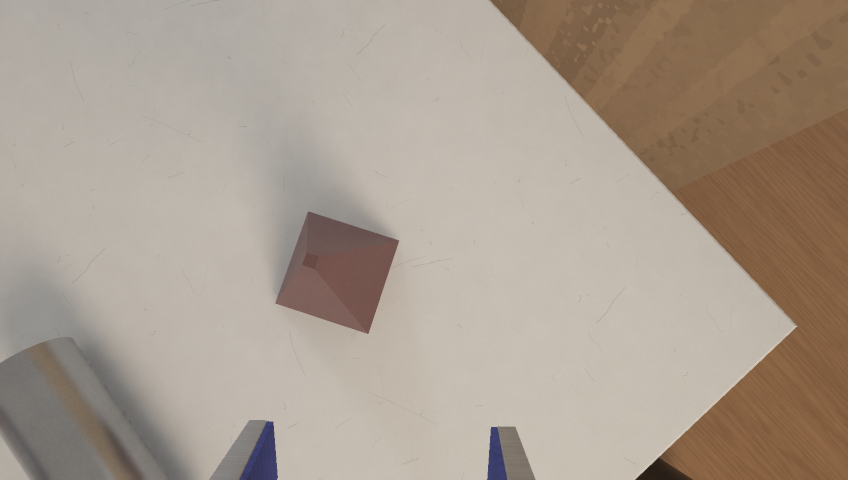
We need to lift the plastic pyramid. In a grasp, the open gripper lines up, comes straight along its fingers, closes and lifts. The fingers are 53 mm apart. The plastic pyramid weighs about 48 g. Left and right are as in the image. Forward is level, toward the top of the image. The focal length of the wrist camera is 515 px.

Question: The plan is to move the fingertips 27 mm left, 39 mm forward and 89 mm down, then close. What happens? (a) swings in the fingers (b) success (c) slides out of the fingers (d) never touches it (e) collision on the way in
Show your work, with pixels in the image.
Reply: Open fingertips: [276, 299] and [399, 302]
Their height above the table: 33 mm
Way in: clear.
The fingers overlap it by 8 mm from their tips.
They meet a corner or a slope.
That's too steep for friction to hold.
Answer: c

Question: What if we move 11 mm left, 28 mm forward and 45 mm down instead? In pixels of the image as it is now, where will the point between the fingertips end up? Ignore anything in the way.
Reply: [363, 329]

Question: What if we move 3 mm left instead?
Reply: [370, 452]

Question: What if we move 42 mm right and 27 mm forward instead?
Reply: [546, 340]
